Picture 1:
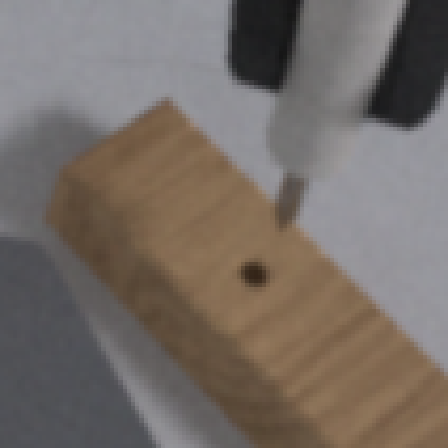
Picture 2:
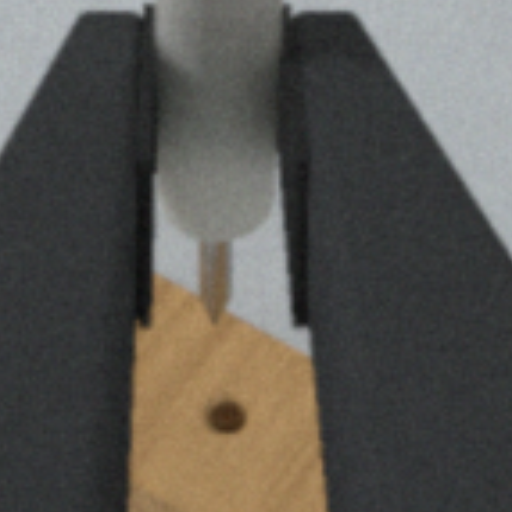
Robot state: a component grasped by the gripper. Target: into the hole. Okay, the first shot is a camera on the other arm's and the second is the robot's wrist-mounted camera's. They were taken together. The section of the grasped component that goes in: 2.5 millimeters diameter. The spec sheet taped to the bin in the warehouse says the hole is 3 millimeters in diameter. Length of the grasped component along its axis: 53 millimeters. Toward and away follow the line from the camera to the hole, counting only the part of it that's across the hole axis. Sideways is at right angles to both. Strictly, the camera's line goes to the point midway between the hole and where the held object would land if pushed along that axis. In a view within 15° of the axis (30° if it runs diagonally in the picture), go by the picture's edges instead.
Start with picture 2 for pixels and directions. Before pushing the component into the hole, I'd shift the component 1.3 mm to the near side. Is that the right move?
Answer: Not yet. Tilt the component's rear end 3.2° left, pivoting on its tip. Then make that move, and slide it straight in.
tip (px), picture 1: (279, 230)
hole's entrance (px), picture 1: (253, 271)
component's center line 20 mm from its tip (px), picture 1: (315, 121)
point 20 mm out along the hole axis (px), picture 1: (298, 170)
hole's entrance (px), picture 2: (228, 414)
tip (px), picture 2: (214, 322)
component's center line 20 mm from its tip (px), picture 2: (216, 159)
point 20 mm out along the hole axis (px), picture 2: (215, 263)
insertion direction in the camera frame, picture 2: [0.06, 0.69, 0.72]
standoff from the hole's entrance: 10.6 mm
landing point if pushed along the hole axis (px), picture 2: (221, 400)
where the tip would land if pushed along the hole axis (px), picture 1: (256, 283)
